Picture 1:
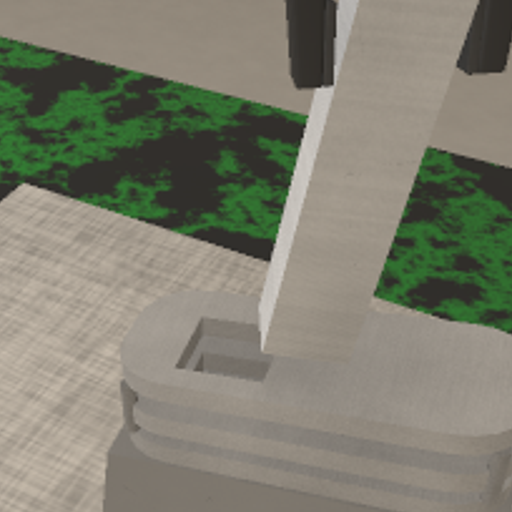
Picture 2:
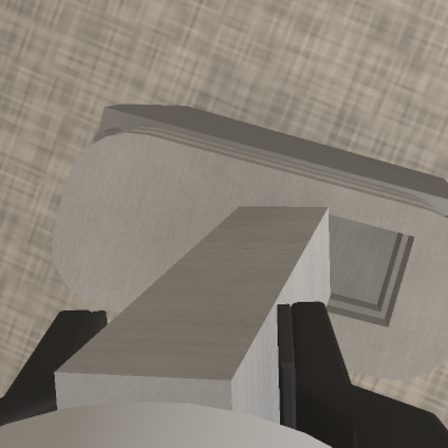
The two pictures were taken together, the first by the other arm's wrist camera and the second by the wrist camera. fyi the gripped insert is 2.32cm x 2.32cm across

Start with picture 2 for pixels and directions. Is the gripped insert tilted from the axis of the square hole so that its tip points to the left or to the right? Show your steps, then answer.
Tip at (284, 250)
50 mm back along its center line: (239, 320)
If it were straight, that would be at (291, 310)
The difference has a component of 51.9 px to the left
At about 5.2 px/mm, that's 51.9 / 5.2 = 10.0 mm
Its back end leans asin(10.0 / 50) = 12° that way, so its tip points to the right
=> Right

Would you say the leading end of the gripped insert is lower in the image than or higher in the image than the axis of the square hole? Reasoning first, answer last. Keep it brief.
Tip at (284, 250), square hole at (355, 270)
Gap along the axis ≈ 10.6 mm
Pushed straight in, it lands at (283, 241)
Its miss has a component of 29.3 px toward the top of the picture
Scale that way ≈ 3.59 px/mm
Offset = 29.3 / 3.59 = 8.2 mm
=> Higher

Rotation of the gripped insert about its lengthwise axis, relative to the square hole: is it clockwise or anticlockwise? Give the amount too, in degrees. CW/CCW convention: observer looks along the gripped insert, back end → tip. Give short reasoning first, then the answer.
Across its tip, its midline runs from (240, 249) to (329, 251)
Matched to the square hole, that would run from (242, 237) to (327, 264)
So it's rolled about 17° anticlockwise
=> Anticlockwise, 17 deg

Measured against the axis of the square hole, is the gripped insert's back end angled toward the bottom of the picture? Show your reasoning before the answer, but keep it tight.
Tip at (284, 250)
50 mm back along its center line: (239, 320)
If it were straight, that would be at (291, 310)
The difference has a component of 11.4 px toward the bottom of the picture
At about 5.06 px/mm, that's 11.4 / 5.06 = 2.3 mm
Its back end leans asin(2.3 / 50) = 3° that way, so its tip points toward the top of the picture
=> Yes

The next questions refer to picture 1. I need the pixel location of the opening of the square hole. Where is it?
(230, 348)

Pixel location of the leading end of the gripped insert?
(301, 334)

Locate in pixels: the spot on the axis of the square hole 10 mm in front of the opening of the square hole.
(230, 320)

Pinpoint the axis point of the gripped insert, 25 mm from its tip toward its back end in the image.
(325, 256)

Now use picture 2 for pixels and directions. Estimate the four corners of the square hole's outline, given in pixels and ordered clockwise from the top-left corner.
(322, 212), (414, 236), (388, 327), (296, 303)

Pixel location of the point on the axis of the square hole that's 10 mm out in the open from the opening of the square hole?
(359, 280)

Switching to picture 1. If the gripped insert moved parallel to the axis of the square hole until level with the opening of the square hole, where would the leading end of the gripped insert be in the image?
(300, 364)
